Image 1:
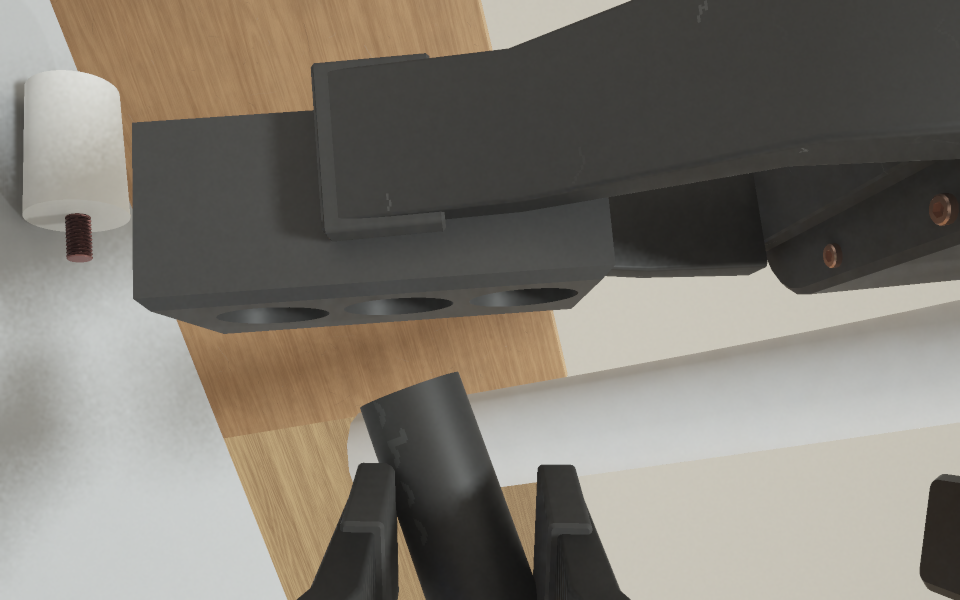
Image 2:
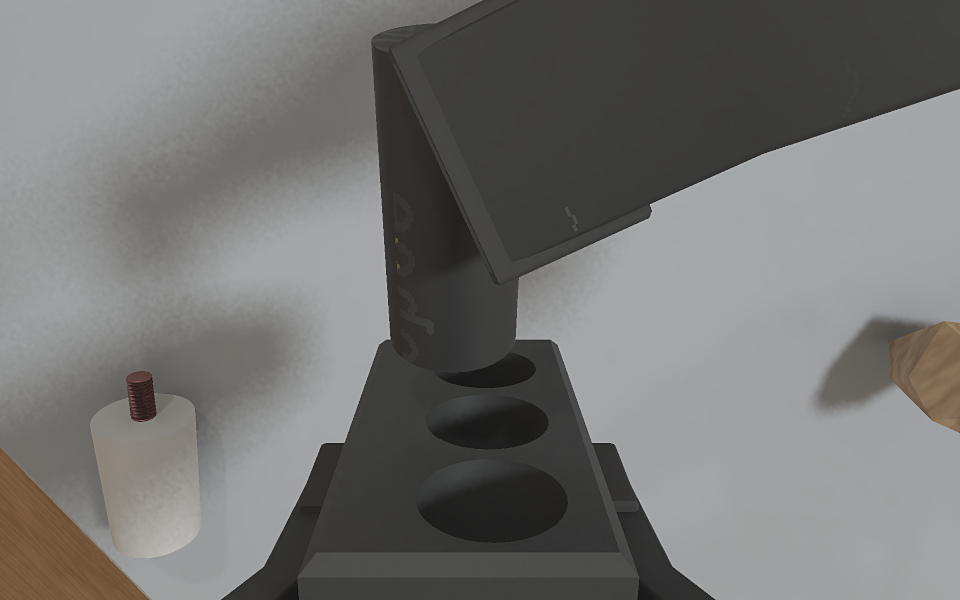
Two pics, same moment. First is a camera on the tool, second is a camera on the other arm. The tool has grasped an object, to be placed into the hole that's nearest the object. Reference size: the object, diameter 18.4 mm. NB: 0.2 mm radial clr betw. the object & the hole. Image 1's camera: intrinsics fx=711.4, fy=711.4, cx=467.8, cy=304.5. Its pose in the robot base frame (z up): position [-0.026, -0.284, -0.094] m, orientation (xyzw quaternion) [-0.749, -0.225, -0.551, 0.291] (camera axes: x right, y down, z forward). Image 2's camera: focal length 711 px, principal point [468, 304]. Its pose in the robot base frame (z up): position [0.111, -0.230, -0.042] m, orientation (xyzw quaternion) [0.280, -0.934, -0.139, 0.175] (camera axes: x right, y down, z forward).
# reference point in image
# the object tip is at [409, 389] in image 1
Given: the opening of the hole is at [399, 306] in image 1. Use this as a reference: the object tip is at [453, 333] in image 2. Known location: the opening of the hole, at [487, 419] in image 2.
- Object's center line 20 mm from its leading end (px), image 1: [448, 499]
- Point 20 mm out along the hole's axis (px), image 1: [406, 423]
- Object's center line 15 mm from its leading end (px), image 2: [452, 243]
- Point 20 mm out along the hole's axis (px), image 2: [488, 294]
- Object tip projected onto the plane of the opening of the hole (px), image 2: [453, 421]
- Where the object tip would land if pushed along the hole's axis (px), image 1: [404, 310]
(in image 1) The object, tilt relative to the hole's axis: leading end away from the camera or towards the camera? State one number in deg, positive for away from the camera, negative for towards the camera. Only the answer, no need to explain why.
2
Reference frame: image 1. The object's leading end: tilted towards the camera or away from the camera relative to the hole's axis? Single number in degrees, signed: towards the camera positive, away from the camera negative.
-2
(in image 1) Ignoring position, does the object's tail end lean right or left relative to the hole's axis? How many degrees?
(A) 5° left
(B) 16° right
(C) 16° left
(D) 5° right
B
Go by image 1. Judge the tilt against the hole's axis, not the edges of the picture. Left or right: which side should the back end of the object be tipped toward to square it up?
Left
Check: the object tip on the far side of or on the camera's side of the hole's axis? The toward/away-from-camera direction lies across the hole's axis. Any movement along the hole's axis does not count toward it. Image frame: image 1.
Far side
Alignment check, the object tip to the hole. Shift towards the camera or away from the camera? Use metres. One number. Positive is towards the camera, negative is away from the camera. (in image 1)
0.0050
